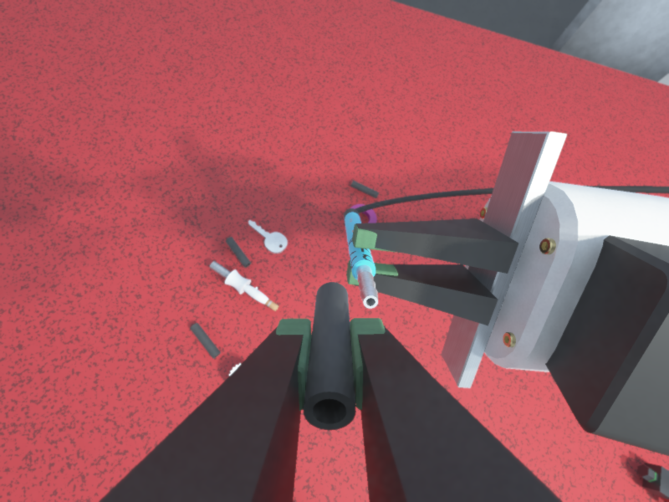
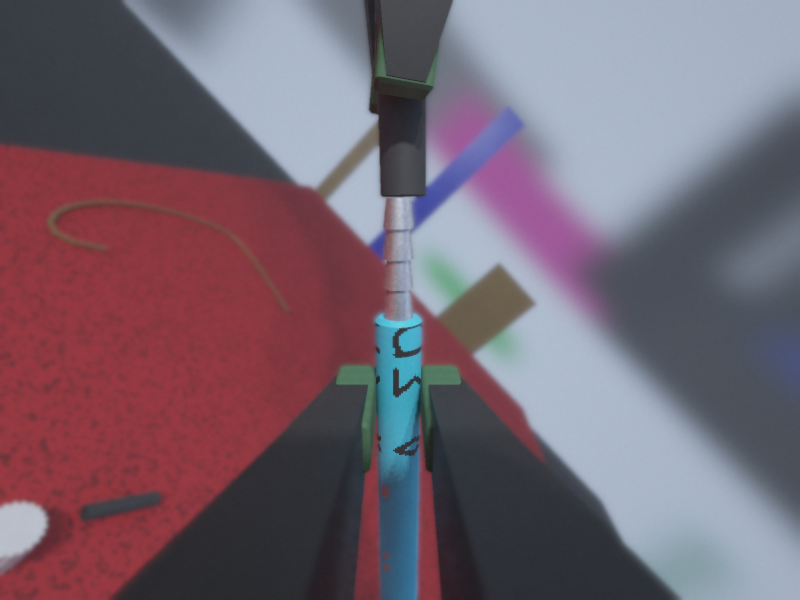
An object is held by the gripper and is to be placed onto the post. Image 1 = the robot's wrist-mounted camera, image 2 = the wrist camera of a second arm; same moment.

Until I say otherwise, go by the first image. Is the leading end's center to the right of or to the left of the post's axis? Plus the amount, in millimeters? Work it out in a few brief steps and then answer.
Leading end at (332, 295), post at (370, 302)
Gap along the axis ≈ 0.2 mm
Pushed straight on, it lands at (332, 294)
Its miss has a component of 37.5 px to the left
Scale that way ≈ 3.81 px/mm
Offset = 37.5 / 3.81 = 9.8 mm
=> left, 9.8 mm
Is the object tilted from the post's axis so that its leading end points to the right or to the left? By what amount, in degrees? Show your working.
Leading end at (332, 295)
30 mm back along its center line: (330, 385)
If it were straight, that would be at (332, 383)
The difference has a component of 2.3 px to the left
At about 5.85 px/mm, that's 2.3 / 5.85 = 0.4 mm
Its tail end leans asin(0.4 / 30) = 1° that way, so its leading end points to the right
=> right, 1 degree
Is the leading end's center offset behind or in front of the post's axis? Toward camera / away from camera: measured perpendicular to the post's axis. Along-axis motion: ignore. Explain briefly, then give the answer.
The first image: leading end at (332, 295), post at (370, 302)
The second image: leading end at (403, 196), post at (398, 198)
Let g be the gap along the axis, d the offset away from the first image's camera, and s the offset to the right in the first image
s ≈ -9.8 mm
In the first image it looks -3.7 mm out along the axis: 0.52 g + 0.85 d + 0.1 s = -3.7
In the second image it looks 0.2 mm out along the axis: 1.0 g = 0.2
Solving: g = 0.2 mm, d = -3.3 mm
=> in front
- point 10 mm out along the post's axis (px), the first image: (375, 324)
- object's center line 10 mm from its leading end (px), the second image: (402, 136)
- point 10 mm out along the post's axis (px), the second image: (398, 125)
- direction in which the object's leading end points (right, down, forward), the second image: [0.02, 0.97, 0.25]
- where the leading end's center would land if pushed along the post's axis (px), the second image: (403, 198)
